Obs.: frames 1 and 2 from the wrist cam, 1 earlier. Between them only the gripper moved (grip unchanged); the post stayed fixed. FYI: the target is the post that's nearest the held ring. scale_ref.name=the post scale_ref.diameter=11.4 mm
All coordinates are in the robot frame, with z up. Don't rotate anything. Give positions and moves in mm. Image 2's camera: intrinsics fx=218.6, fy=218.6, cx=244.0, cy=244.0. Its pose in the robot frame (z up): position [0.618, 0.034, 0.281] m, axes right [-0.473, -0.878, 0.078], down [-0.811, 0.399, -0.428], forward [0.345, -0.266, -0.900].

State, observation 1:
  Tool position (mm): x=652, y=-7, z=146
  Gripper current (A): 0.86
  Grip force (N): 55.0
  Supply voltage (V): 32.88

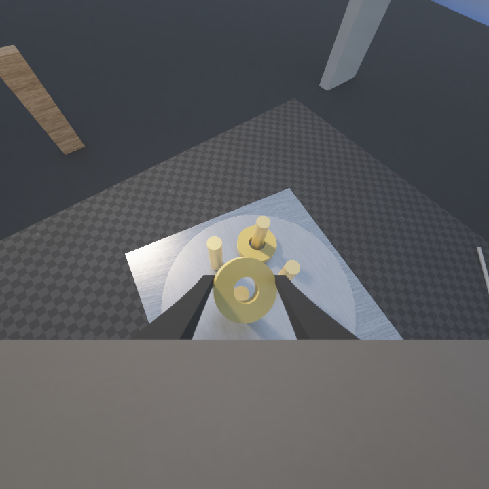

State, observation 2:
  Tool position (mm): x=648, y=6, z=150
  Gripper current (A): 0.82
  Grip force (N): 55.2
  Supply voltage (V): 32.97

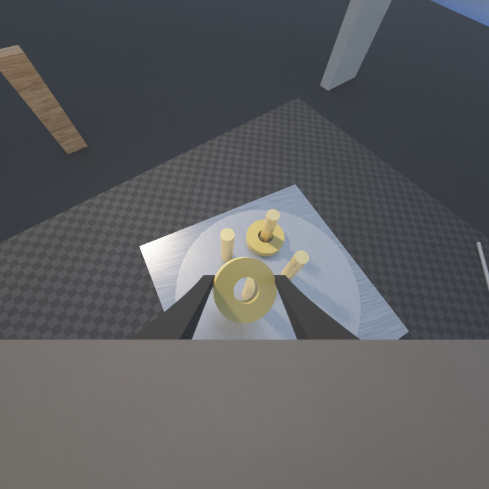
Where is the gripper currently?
x=648, y=6, z=150

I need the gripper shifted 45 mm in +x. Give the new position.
x=693, y=6, z=150
